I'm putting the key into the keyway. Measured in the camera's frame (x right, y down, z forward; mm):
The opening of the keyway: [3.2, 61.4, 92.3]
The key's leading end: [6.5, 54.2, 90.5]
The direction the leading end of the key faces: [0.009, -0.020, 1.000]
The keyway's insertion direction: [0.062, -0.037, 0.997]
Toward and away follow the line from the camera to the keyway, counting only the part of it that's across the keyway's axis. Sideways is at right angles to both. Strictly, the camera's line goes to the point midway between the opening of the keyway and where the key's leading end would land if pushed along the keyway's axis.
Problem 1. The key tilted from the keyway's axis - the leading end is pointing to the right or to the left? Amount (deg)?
3° left
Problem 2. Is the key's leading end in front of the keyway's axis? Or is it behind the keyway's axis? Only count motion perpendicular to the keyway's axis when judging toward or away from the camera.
In front
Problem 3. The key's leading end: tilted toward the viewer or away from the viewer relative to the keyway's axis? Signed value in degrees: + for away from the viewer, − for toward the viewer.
1
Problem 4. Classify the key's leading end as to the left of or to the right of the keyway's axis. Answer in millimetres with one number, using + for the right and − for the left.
3
